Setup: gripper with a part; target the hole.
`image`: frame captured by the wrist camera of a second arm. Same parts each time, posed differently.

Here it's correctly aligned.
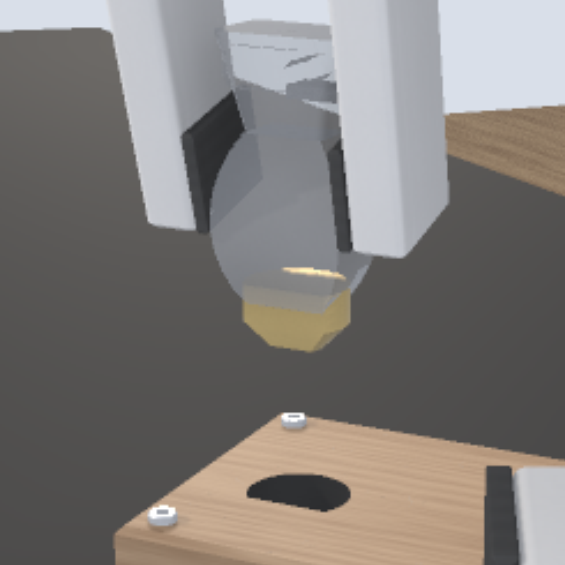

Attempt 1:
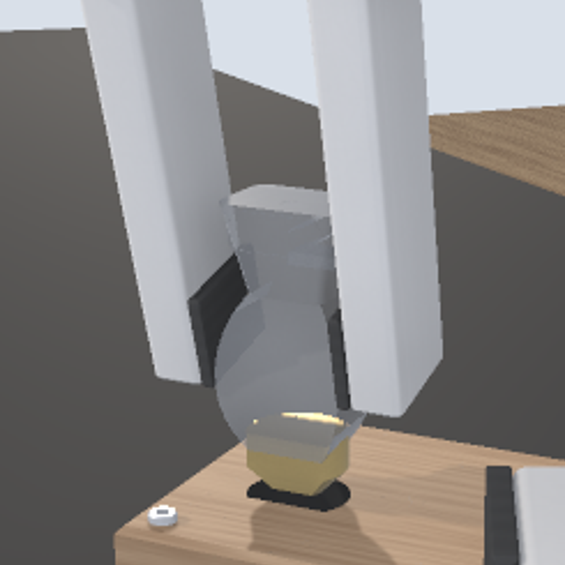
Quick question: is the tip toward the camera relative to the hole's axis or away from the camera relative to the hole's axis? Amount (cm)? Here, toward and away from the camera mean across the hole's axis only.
0.0 cm
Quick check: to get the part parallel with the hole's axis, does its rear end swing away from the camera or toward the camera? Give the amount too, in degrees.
0°

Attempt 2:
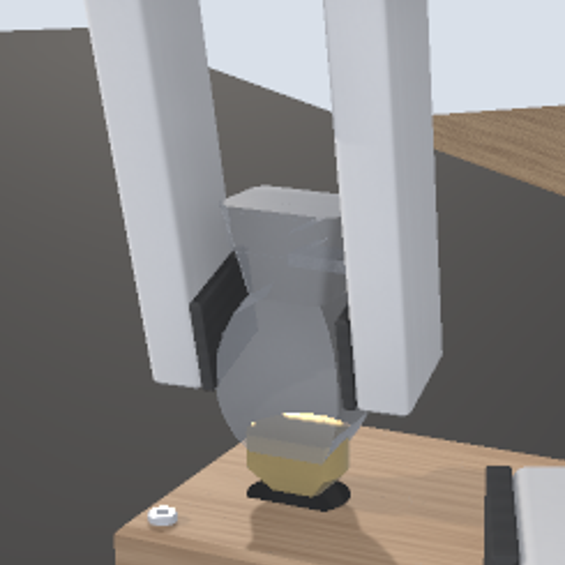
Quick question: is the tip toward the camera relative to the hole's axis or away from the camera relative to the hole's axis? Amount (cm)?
0.0 cm
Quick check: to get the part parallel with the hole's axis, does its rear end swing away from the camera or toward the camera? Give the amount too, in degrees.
0°

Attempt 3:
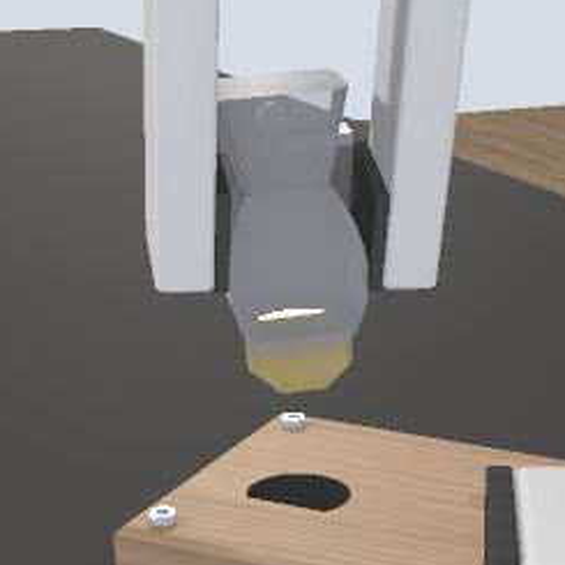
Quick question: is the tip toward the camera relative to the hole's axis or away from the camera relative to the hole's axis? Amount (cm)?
0.2 cm away
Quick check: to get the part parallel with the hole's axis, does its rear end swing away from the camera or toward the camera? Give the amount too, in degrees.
2° away

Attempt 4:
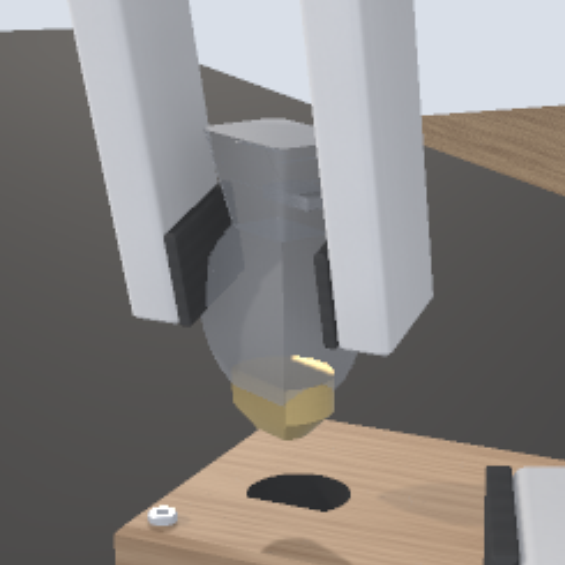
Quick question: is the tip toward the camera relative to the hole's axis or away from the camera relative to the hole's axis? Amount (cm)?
0.0 cm
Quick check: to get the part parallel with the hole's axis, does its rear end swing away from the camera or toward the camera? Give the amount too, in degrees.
0°

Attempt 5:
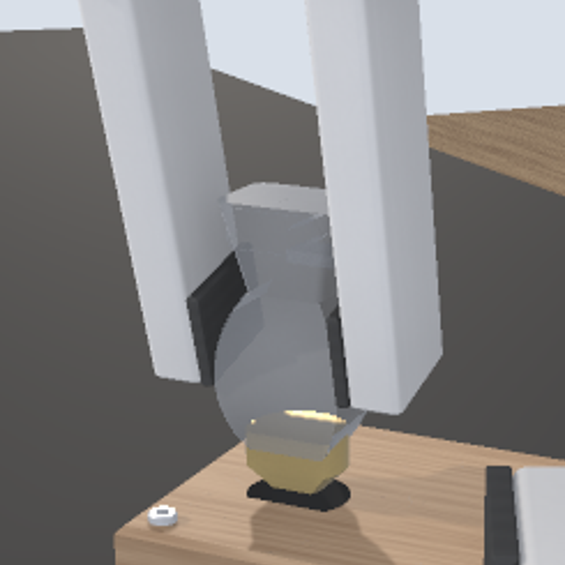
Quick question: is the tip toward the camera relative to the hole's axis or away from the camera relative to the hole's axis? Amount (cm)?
0.0 cm
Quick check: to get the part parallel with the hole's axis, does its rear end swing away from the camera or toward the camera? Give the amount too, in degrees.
0°

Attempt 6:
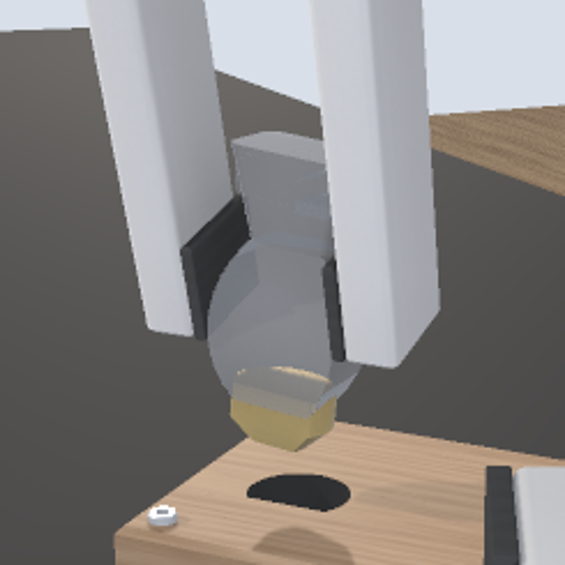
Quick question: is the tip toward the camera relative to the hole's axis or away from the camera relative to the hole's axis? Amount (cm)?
0.0 cm

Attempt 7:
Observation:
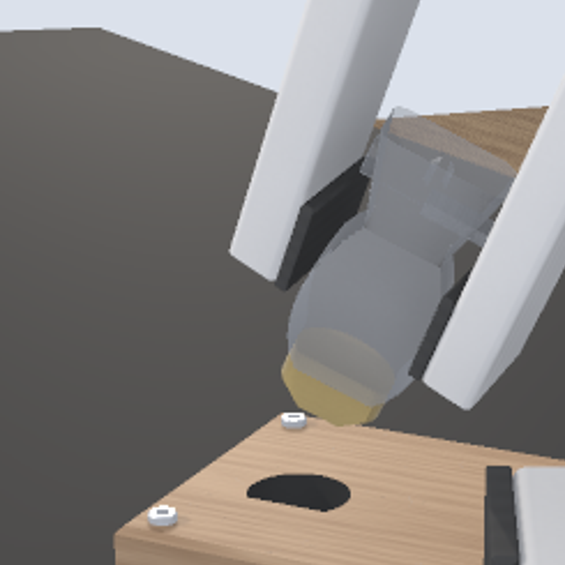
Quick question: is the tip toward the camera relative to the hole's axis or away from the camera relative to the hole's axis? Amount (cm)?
0.3 cm toward
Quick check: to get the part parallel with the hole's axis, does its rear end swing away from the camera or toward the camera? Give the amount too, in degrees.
12° away
